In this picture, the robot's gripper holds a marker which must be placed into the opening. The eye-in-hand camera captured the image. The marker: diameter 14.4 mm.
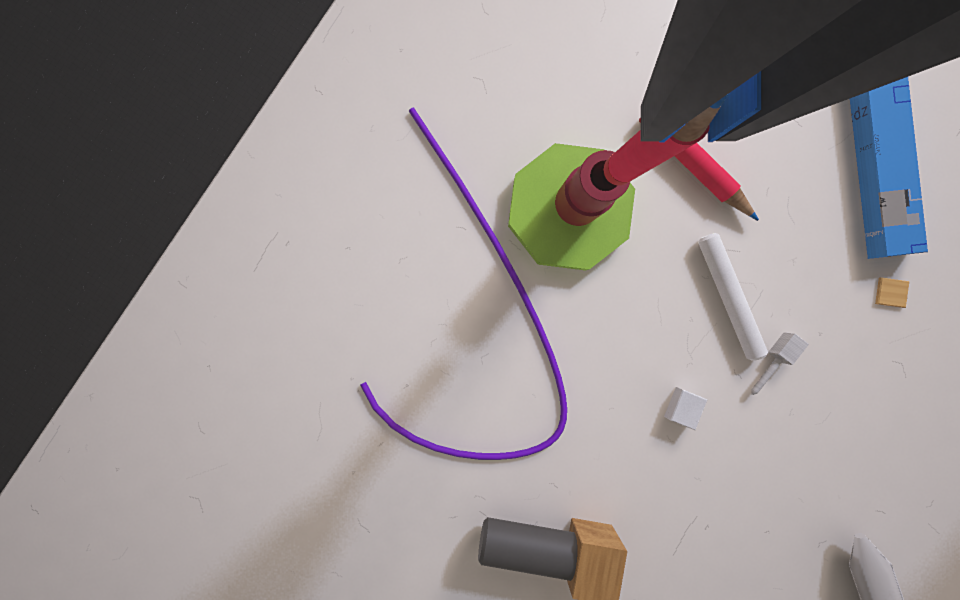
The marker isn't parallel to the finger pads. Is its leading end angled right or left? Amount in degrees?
Right, 1°

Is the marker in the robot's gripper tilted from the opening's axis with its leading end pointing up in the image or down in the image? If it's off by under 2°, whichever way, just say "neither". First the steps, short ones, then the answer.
Leading end at (619, 169)
30 mm back along its center line: (639, 154)
If it were straight, that would be at (641, 149)
The difference has a component of 5.5 px down in the image
At about 2.56 px/mm, that's 5.5 / 2.56 = 2.1 mm
Its back end leans asin(2.1 / 30) = 4° that way, so its leading end points up in the image
Answer: Up

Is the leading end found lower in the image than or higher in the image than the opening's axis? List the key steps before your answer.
Leading end at (619, 169), opening at (605, 175)
Gap along the axis ≈ 18.2 mm
Pushed straight in, it lands at (608, 179)
Its miss has a component of 4.0 px down in the image
Scale that way ≈ 2.05 px/mm
Offset = 4.0 / 2.05 = 2.0 mm
Answer: Lower
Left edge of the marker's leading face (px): (605, 169)
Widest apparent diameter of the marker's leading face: 28 px
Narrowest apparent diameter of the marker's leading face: 27 px
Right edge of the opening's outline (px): (621, 175)
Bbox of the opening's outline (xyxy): [590, 160, 621, 191]
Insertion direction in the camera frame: [0.00, 0.00, 1.00]
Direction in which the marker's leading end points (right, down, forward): [0.01, -0.07, 1.00]
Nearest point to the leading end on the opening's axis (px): (616, 165)
